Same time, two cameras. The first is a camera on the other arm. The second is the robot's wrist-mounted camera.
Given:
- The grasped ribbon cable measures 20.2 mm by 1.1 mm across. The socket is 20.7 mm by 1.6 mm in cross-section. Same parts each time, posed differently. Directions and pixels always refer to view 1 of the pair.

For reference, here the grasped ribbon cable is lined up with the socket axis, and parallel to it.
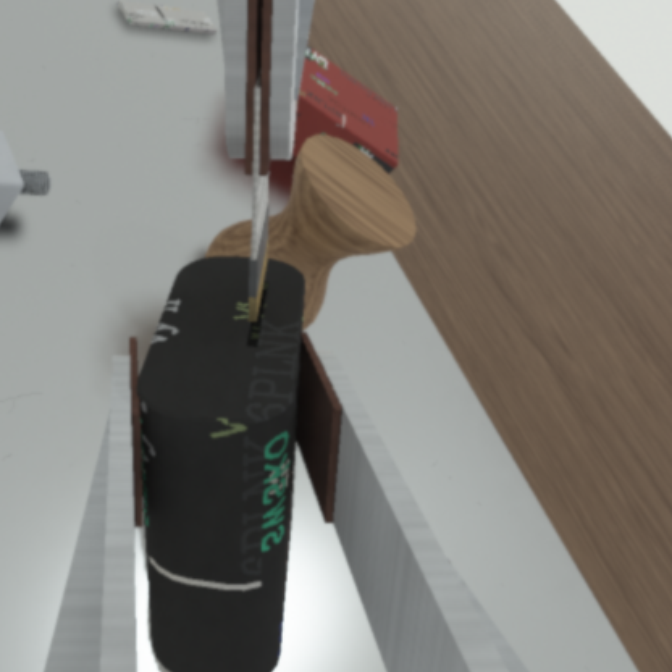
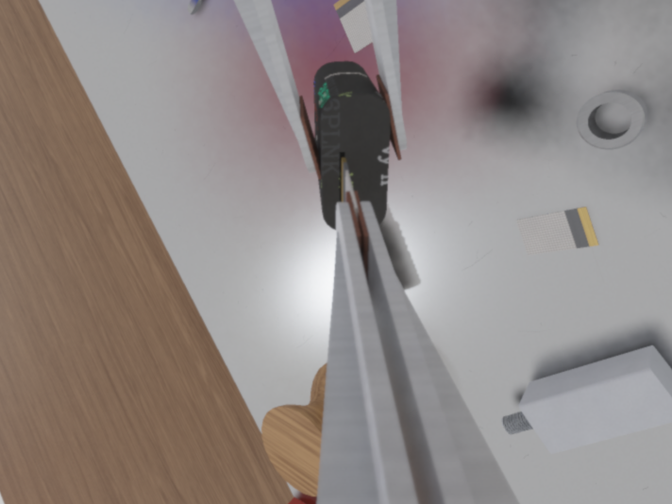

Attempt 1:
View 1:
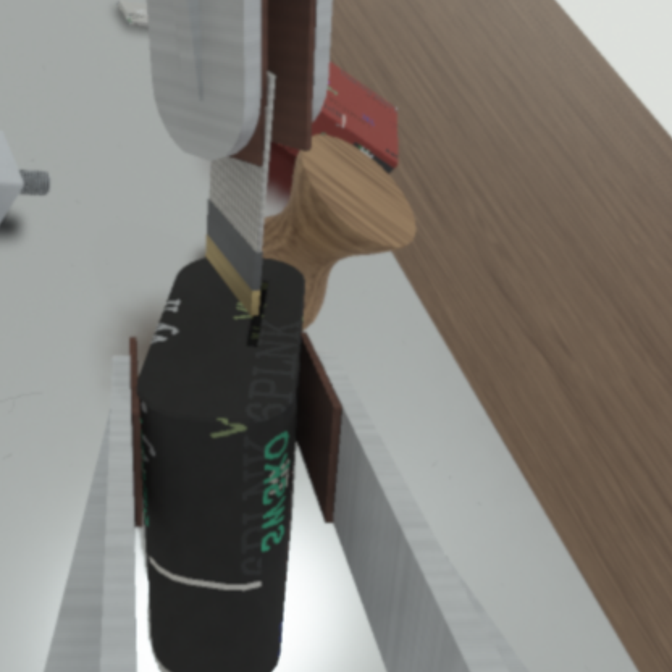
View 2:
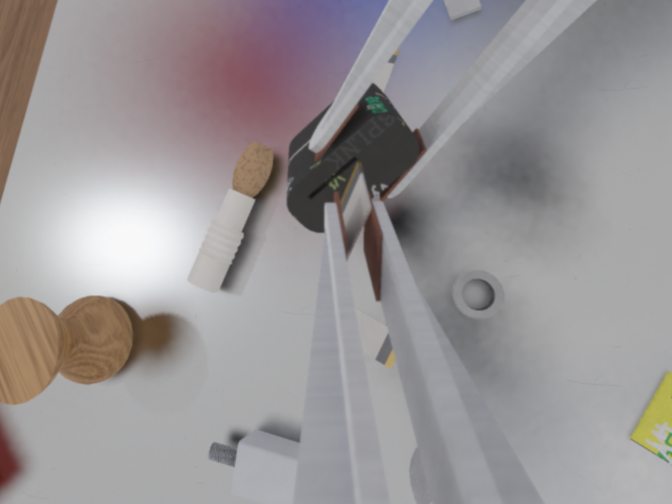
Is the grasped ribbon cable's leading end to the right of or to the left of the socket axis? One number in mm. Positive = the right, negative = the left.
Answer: -4.3
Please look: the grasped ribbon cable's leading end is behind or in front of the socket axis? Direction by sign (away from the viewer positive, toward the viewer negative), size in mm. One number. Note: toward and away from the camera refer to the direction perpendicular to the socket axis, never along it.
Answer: -1.8
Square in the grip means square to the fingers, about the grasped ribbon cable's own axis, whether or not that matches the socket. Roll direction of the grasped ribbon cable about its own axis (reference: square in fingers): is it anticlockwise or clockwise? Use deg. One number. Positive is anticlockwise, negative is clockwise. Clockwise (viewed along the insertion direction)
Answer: -21.7

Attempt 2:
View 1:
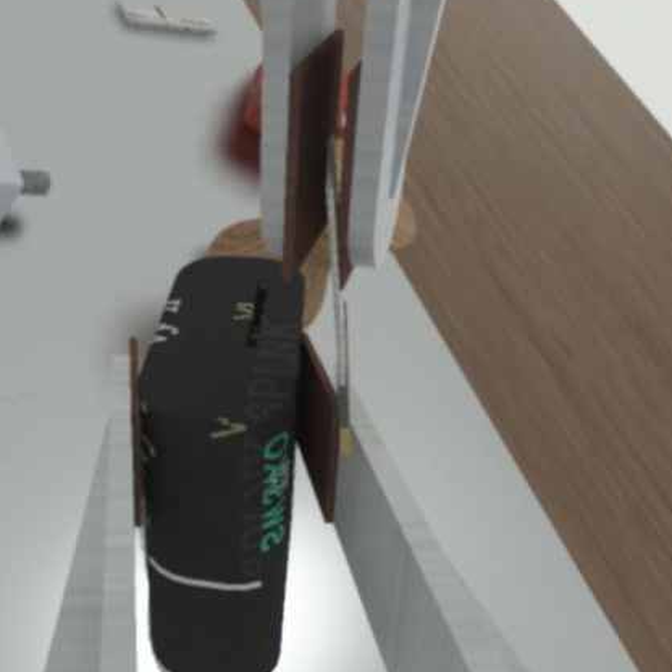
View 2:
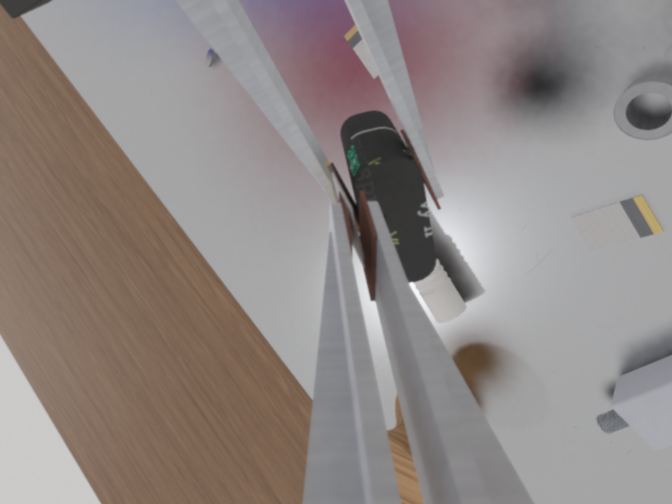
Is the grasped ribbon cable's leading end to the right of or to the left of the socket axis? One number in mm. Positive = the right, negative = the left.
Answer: 12.9
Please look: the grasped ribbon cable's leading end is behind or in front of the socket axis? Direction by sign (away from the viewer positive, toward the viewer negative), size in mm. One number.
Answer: -23.8
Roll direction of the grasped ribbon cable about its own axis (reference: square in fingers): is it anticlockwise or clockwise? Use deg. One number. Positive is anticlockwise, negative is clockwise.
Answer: 12.7
